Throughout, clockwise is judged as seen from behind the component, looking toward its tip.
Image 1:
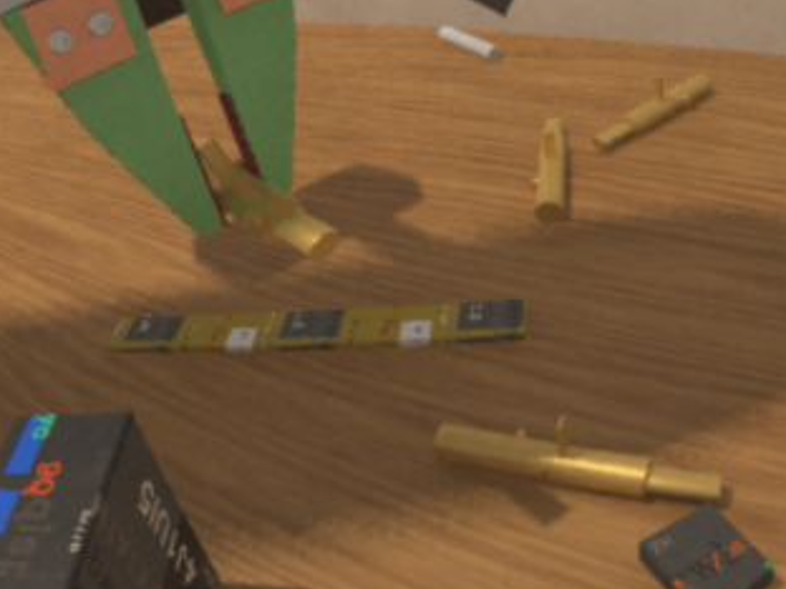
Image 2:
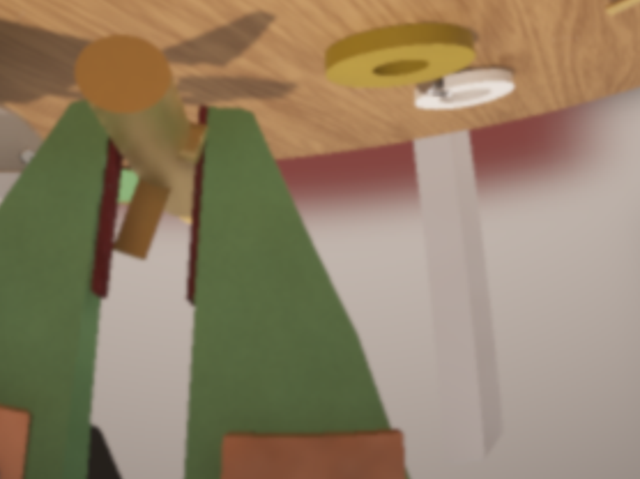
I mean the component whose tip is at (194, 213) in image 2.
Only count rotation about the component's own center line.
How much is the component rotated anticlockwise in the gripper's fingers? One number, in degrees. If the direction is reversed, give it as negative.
-14

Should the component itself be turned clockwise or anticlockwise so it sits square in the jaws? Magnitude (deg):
Anticlockwise, 14°
